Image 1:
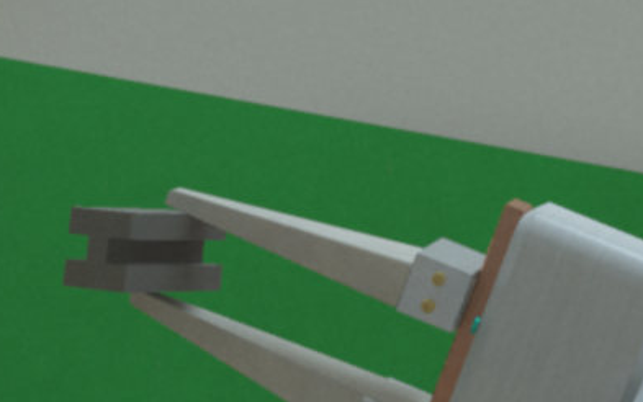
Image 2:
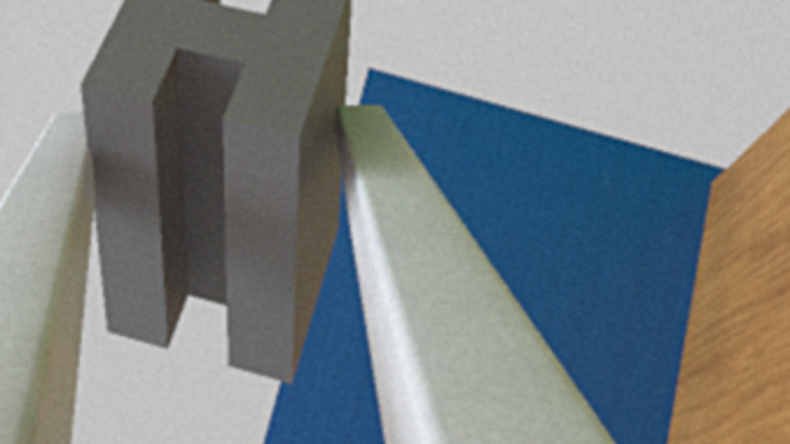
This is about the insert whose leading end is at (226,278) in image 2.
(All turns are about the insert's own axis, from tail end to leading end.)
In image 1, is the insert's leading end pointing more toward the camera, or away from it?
Toward
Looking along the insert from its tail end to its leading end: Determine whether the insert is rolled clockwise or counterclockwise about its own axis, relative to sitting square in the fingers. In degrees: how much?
18.8 degrees clockwise
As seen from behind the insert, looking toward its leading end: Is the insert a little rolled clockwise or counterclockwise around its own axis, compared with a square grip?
Clockwise
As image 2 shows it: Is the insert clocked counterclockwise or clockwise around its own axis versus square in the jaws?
Clockwise
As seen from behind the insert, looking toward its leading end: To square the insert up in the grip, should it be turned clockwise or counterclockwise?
Counterclockwise
